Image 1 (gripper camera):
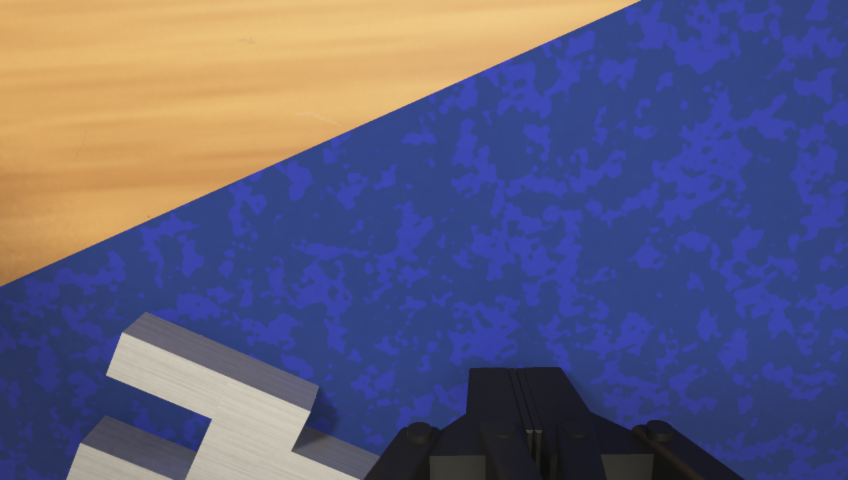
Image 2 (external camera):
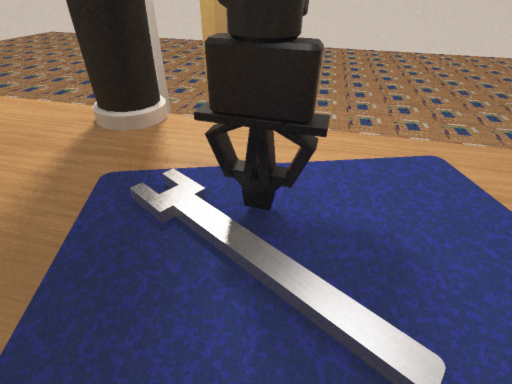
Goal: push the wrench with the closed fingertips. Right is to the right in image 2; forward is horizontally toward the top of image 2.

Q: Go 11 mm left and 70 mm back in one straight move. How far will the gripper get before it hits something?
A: About 25 mm
